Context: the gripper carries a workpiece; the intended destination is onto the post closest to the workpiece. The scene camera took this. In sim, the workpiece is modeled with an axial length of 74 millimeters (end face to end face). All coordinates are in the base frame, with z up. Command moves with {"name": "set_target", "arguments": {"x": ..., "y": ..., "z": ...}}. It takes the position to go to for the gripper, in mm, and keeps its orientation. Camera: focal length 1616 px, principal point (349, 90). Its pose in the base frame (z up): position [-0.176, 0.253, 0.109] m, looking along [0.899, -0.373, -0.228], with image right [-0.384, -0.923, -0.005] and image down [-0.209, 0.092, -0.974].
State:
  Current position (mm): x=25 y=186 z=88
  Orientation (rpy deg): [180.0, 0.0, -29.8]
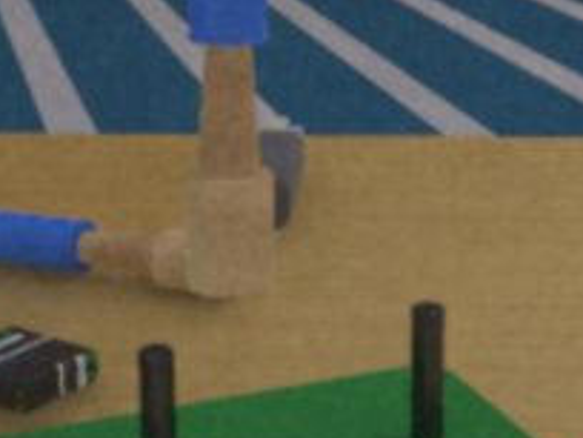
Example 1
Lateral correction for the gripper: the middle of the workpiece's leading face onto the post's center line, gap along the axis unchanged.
{"name": "set_target", "arguments": {"x": 29, "y": 196, "z": 88}}
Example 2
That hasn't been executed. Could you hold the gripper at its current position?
{"name": "set_target", "arguments": {"x": 25, "y": 186, "z": 88}}
